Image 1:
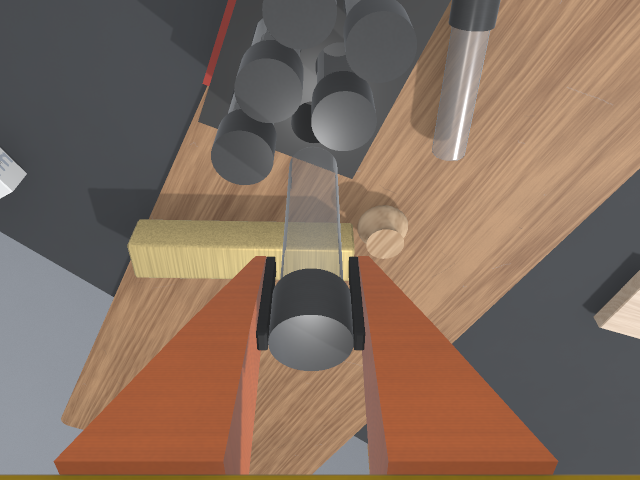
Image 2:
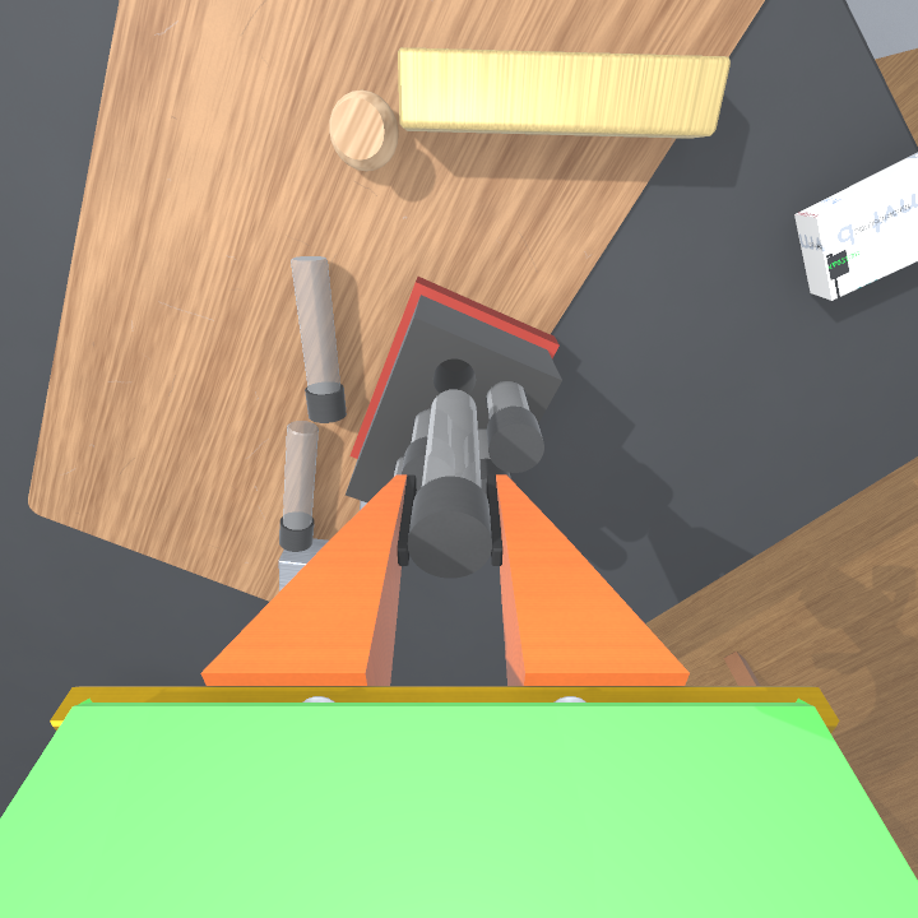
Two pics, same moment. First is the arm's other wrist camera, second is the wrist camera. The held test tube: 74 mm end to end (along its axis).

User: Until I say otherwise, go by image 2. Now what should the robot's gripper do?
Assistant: It's lined up and straight, so slide it straight in.
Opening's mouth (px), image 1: (314, 122)
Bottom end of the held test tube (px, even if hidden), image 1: (313, 166)
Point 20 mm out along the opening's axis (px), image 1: (313, 150)
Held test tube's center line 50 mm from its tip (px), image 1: (311, 270)
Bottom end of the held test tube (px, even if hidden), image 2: (453, 409)
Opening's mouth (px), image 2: (454, 379)
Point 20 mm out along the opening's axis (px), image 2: (454, 399)
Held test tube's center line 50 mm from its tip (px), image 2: (451, 487)
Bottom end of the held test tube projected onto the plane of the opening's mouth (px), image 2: (454, 378)
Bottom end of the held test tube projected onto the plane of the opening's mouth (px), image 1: (314, 123)
